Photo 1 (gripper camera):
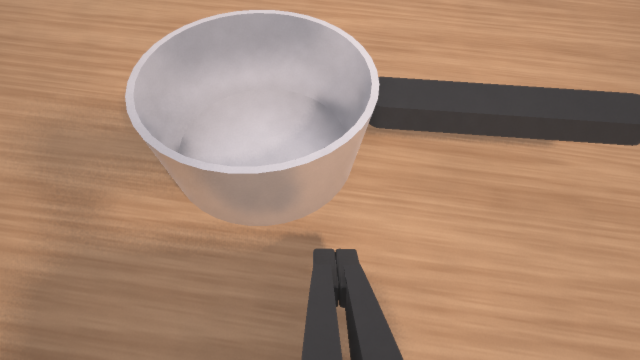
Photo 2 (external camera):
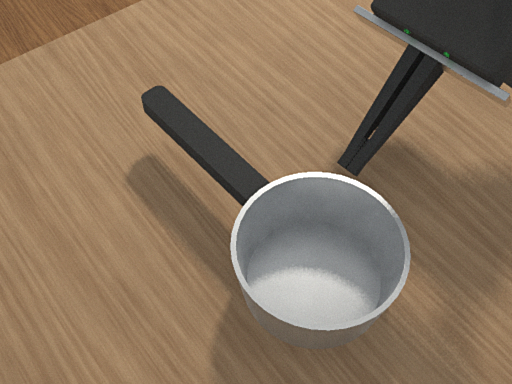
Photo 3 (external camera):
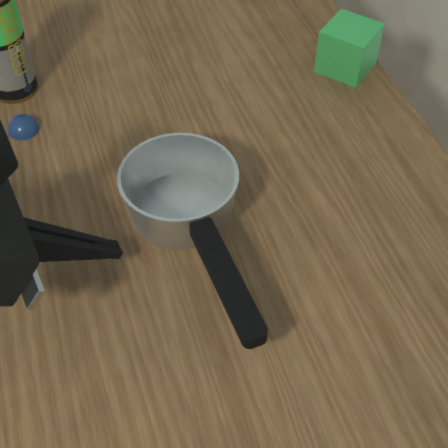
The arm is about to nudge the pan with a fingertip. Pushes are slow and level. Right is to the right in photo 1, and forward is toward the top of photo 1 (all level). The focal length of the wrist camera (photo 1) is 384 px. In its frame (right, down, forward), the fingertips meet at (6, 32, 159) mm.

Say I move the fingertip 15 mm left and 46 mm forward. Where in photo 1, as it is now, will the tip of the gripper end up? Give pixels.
(301, 170)

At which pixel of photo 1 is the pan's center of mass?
(282, 124)

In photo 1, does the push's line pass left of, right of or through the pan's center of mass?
Through it

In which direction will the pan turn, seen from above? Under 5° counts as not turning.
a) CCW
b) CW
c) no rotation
c

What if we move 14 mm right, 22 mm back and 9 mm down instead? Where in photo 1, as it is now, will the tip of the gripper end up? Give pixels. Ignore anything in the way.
(369, 320)

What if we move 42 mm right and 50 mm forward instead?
(416, 165)

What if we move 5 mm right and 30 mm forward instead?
(344, 198)

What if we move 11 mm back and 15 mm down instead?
(333, 296)

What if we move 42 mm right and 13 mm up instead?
(443, 244)

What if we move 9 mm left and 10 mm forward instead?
(314, 235)
